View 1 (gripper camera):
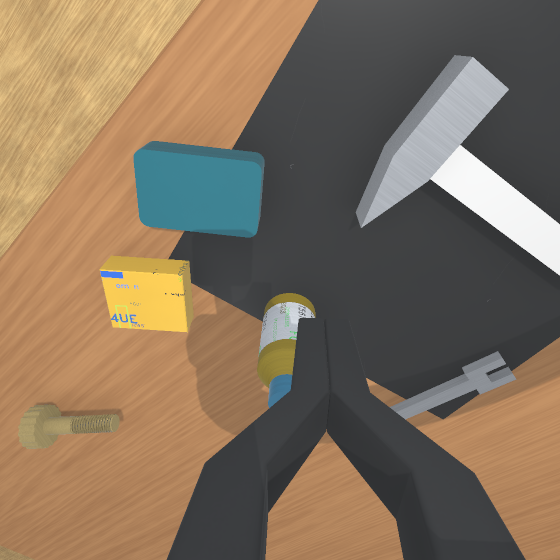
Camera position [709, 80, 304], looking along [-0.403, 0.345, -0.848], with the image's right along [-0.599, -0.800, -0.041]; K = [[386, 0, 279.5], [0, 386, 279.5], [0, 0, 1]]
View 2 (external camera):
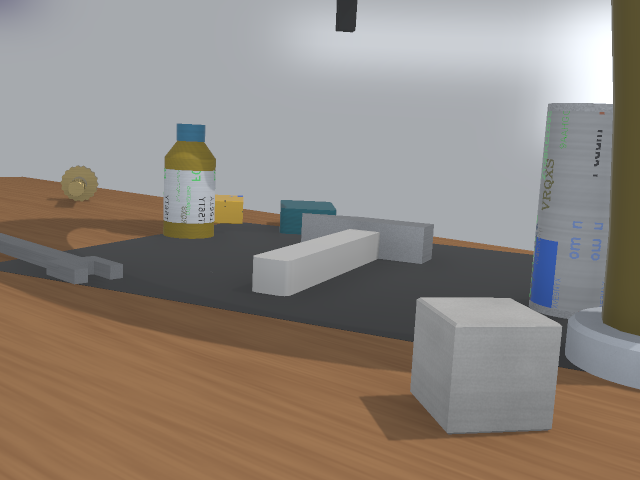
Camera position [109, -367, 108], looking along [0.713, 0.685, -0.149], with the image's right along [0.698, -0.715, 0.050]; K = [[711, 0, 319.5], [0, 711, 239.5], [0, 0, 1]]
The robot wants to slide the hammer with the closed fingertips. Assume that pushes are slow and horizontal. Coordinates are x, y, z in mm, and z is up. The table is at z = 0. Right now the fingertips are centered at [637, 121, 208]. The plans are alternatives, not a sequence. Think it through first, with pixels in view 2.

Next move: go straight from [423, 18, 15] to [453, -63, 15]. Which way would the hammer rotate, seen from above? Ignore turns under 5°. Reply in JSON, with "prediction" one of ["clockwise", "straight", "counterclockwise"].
Center of mass: [371, 239]
Path: [234, 262] to [347, 278]
Looking along the push, its line passes 172 mm right of the center of mass.
Pushing on the right turns it counterclockwise.
Answer: {"prediction": "counterclockwise"}

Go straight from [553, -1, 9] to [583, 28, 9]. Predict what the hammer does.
Center of mass: [371, 239]
Path: [372, 257] to [369, 249]
Looking along the push, its line passes 2 mm left of the center of mass.
The fingertip meets that side 66° from head-on, so it slides along it, and the force ends up left of the center of mass.
That turns it clockwise.
Answer: It slides, and turns clockwise by about 20° (seen from above).

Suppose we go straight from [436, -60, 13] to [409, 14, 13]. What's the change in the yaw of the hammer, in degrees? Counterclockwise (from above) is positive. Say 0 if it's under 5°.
Center of mass: [371, 239]
Path: [325, 282] to [221, 267]
Looking along the push, its line passes 186 mm left of the center of mass.
Pushing on the left turns it clockwise.
Answer: -16

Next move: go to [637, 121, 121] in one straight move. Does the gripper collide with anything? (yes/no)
Path of the gripper's tip: [345, 30] to [340, 120]
Height above the table: 208 mm to 121 mm
Nothing is in the way.
Answer: no

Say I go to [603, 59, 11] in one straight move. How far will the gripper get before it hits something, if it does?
Path of the gripper's tip: [345, 30] to [357, 241]
Height above the table: 208 mm to 11 mm
After 187 mm, a finger hits the hammer at [347, 217].
Answer: About 187 mm

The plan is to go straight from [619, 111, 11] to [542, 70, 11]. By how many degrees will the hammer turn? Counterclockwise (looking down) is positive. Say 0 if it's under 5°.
Center of mass: [371, 239]
Path: [329, 232] to [302, 244]
Looking along the push, its line passes 53 mm right of the center of mass.
Pushing on the right turns it counterclockwise.
Answer: 46

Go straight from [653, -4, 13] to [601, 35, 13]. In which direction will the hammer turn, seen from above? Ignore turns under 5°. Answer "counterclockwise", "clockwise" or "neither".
Center of mass: [371, 239]
Path: [446, 243] to [376, 242]
Looking along the push, its line passes 2 mm left of the center of mass.
The fingertip meets that side 57° from head-on, so it slides along it, and the force ends up left of the center of mass.
That turns it clockwise.
Answer: clockwise

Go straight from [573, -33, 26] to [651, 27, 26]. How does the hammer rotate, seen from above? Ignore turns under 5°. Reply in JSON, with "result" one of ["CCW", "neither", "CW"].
Center of mass: [371, 239]
Path: [421, 240] to [418, 225]
Looking along the push, its line passes 42 mm right of the center of mass.
Pushing on the right turns it counterclockwise.
Answer: {"result": "CCW"}
